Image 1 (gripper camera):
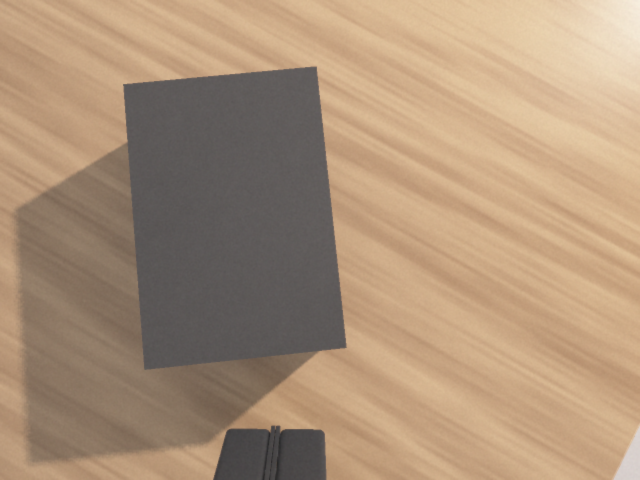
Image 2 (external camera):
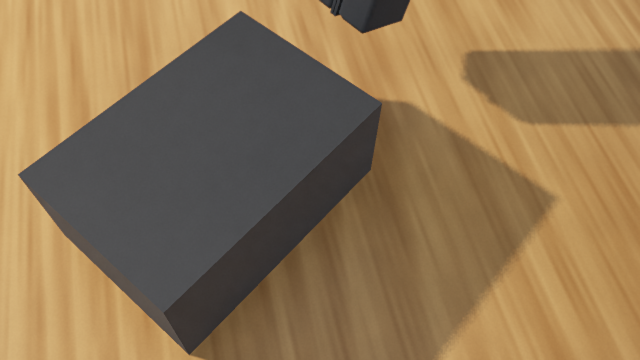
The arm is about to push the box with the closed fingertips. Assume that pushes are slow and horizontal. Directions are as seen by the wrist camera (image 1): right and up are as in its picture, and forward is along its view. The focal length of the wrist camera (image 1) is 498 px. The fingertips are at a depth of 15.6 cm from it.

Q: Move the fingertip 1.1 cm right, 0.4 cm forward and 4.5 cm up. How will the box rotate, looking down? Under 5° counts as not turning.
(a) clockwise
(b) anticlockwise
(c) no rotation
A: b

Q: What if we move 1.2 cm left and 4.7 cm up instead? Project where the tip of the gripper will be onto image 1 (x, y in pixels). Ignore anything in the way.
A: (236, 307)

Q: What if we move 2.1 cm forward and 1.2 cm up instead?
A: (281, 396)
